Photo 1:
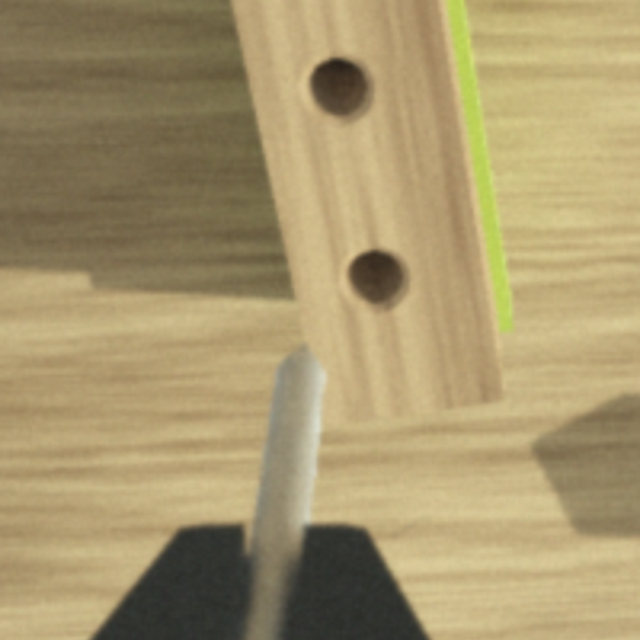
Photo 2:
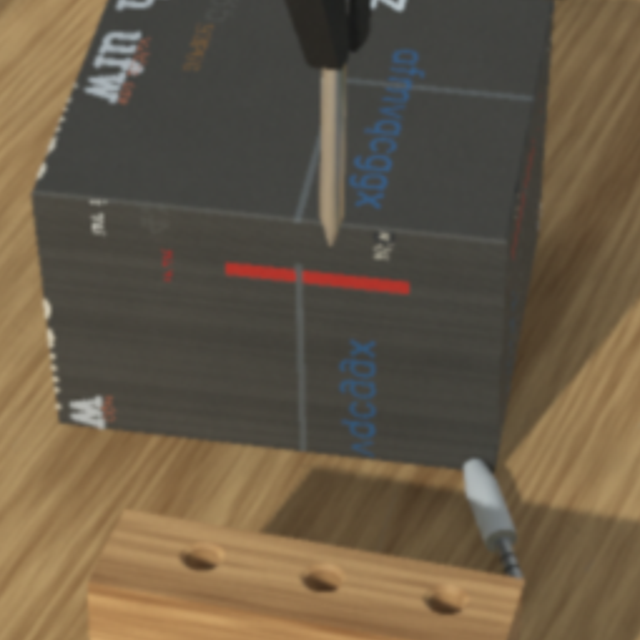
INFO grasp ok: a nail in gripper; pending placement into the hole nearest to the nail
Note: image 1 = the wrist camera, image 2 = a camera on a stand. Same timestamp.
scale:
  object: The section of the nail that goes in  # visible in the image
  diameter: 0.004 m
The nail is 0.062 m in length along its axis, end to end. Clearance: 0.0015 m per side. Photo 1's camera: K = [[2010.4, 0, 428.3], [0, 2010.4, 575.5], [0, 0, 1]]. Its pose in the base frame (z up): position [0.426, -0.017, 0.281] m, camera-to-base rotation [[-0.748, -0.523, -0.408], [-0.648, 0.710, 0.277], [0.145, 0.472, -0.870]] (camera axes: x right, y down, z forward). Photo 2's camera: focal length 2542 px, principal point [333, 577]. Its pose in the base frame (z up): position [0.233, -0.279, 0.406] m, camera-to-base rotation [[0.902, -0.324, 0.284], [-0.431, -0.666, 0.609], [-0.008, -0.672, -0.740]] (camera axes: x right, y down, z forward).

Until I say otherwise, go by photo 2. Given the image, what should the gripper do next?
It's lined up and straight, so push it straight in.
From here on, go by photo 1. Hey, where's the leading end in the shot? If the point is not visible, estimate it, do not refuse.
[304, 346]
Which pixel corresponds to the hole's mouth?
[337, 89]
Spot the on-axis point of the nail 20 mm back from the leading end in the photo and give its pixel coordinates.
[290, 454]
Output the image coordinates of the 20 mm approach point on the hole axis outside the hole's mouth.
[330, 143]
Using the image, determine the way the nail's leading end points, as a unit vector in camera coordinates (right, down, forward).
[0.00, -0.51, 0.86]
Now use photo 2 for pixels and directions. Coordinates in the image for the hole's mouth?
[323, 577]
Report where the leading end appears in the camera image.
[331, 245]
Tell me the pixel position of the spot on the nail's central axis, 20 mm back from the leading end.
[333, 142]
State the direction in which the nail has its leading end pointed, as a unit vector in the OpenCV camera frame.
[-0.02, 0.77, 0.63]
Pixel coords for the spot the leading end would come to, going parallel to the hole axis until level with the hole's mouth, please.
[320, 577]
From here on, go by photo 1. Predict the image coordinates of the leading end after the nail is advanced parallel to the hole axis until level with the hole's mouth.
[338, 93]
